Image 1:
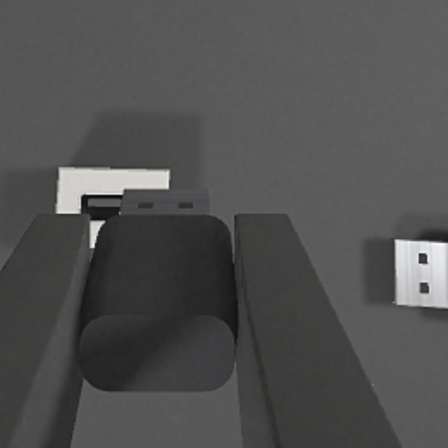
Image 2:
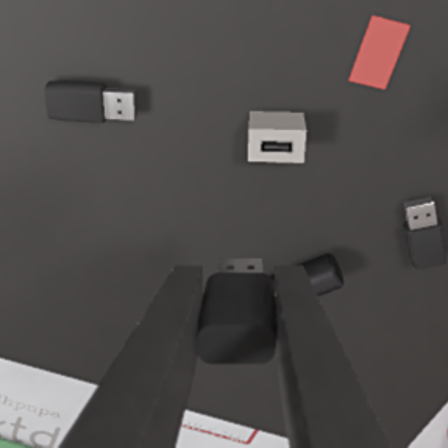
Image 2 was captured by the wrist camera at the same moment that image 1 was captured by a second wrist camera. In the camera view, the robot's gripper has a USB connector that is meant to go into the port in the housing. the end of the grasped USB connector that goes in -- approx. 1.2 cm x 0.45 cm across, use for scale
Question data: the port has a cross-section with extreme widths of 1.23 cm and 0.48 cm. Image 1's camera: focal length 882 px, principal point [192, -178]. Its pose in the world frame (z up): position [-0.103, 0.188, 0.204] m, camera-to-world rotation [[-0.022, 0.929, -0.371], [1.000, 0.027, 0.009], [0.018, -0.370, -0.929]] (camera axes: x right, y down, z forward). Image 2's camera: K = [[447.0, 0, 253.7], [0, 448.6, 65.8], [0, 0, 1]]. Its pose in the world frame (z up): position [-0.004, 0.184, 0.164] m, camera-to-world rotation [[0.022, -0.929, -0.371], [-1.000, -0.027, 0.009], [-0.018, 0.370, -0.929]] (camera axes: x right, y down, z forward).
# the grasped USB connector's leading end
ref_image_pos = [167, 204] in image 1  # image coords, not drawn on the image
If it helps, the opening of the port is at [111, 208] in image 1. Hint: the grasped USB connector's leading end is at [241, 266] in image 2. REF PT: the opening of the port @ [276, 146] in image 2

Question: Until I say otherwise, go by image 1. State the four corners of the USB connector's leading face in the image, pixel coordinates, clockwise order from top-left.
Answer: [123, 187], [210, 187], [210, 220], [123, 220]

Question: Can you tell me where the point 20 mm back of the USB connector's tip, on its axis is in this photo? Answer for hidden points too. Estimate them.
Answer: [162, 279]

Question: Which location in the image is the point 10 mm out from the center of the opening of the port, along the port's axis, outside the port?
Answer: [108, 210]

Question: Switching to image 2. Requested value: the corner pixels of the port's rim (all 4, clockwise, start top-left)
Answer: [261, 140], [293, 141], [292, 152], [260, 151]

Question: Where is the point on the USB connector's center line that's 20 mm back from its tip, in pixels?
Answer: [238, 305]

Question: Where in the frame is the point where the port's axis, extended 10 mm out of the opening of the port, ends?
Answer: [277, 161]

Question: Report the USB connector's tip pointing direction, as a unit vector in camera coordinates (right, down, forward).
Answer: [0.00, 0.00, 1.00]

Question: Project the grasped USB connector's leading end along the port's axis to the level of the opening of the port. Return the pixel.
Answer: [247, 151]

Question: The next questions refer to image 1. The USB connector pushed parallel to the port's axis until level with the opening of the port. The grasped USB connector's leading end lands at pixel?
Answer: [169, 195]

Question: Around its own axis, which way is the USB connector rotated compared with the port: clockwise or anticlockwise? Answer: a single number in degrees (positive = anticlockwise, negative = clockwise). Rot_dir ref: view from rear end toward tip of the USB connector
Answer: 1

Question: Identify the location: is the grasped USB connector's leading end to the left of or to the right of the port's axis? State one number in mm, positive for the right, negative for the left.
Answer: 11.2

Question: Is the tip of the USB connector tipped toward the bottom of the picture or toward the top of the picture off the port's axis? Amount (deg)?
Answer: 22° up

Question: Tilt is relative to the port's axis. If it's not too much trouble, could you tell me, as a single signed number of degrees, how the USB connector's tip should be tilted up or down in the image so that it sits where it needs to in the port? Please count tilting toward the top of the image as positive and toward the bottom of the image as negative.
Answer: -22°

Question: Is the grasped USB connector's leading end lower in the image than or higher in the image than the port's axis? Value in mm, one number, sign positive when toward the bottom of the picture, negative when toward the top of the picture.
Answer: -2.3

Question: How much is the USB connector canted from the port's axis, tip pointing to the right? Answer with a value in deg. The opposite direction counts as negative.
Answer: 1

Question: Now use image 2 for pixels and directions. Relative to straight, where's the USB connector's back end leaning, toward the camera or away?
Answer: It's leaning toward the camera.

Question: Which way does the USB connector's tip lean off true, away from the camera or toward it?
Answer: Away
